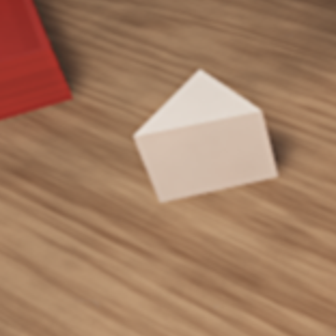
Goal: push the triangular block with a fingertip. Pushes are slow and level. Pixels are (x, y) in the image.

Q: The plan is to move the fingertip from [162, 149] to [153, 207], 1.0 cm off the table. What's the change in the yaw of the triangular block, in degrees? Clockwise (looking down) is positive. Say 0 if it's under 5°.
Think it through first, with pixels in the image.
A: In the image, it goes mostly down.
The center of mass is at [210, 138]. Projected to the push's height, it's at [214, 153].
The push's line passes left of the center of mass.
Pushing down, left of the center of mass, turns it counterclockwise.
Answer: -14
